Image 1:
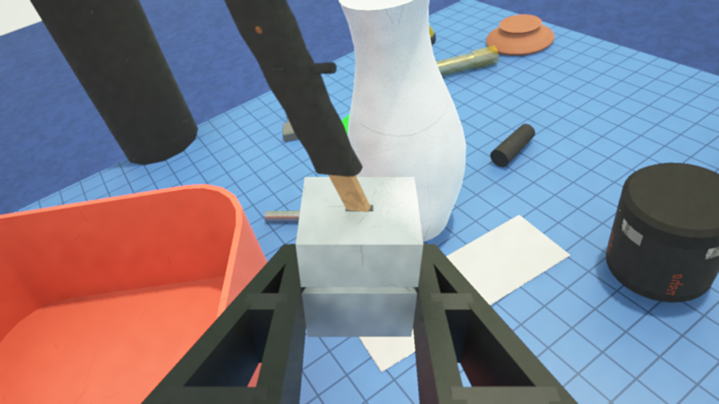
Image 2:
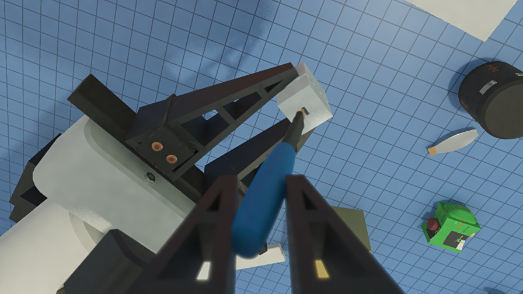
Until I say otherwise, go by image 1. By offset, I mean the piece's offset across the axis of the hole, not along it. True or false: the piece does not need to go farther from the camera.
False

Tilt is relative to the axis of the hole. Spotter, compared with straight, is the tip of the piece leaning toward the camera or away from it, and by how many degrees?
Away from the camera, 4°

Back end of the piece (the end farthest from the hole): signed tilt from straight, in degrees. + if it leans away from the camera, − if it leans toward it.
-4°

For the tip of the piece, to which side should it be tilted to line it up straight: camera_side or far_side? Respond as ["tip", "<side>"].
["tip", "camera_side"]

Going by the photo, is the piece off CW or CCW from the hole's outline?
It's off 26° CW.

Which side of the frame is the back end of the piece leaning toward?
Left

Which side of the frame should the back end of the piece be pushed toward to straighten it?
Right

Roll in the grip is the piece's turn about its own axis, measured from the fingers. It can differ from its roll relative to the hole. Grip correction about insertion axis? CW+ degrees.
+9°

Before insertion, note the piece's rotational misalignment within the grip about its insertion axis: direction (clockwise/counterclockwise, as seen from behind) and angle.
Counterclockwise, 9°
